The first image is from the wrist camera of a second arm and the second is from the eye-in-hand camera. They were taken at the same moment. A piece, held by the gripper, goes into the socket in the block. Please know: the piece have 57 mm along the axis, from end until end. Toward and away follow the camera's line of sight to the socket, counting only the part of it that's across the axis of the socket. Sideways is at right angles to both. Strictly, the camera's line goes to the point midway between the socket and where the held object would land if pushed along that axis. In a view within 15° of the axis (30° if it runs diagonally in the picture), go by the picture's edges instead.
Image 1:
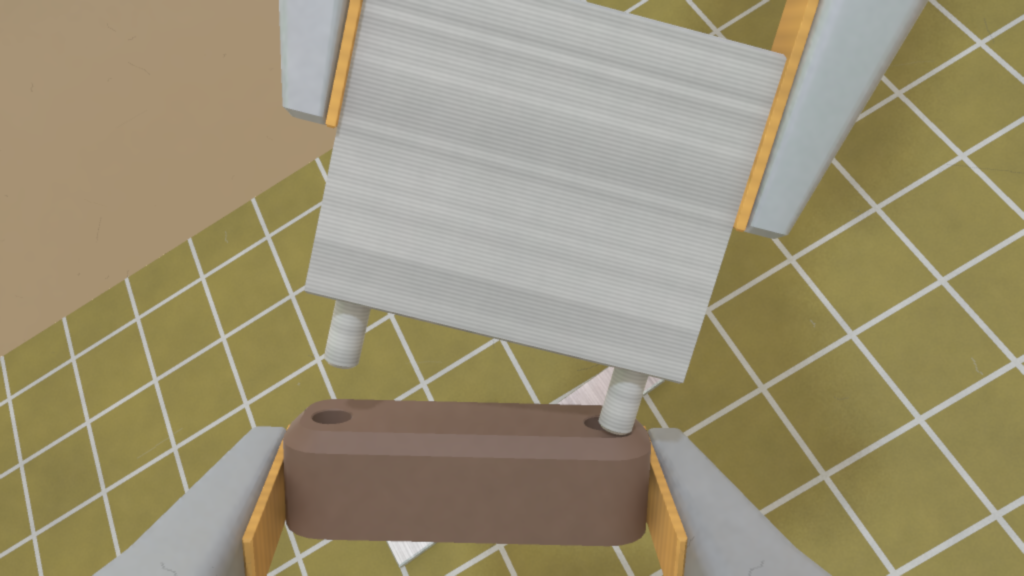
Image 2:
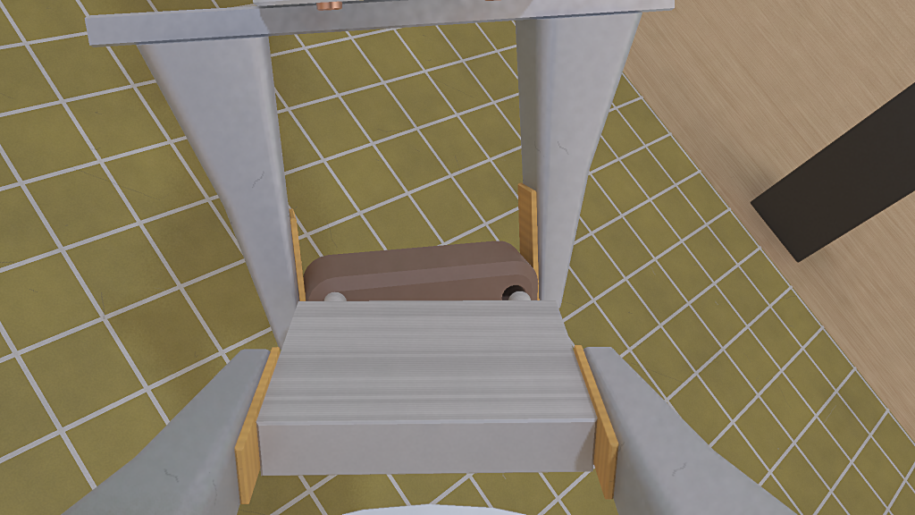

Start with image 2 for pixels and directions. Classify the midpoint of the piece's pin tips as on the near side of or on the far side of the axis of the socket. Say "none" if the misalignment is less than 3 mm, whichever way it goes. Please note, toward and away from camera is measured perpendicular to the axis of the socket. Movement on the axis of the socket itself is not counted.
near side
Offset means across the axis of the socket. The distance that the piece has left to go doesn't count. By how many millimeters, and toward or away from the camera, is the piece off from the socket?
4.1 mm toward the camera.
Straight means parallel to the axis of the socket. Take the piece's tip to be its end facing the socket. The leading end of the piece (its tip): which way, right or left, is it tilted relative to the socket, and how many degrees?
Right, 11.2°
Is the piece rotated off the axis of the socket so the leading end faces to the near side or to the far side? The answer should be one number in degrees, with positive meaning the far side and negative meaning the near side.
6.3
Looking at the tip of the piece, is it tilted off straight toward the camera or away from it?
Away
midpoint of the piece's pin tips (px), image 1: (478, 396)
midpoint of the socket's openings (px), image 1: (468, 419)
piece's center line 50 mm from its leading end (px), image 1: (567, 53)
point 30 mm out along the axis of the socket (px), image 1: (470, 223)
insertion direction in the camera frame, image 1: [-0.03, 0.97, 0.24]
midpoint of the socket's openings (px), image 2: (429, 305)
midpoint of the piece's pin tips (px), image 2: (427, 300)
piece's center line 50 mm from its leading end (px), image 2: (428, 425)
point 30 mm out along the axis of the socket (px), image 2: (463, 369)
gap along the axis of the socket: 5.1 mm
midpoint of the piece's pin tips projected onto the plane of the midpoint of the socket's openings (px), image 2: (422, 291)
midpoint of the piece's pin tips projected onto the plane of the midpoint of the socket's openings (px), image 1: (477, 429)
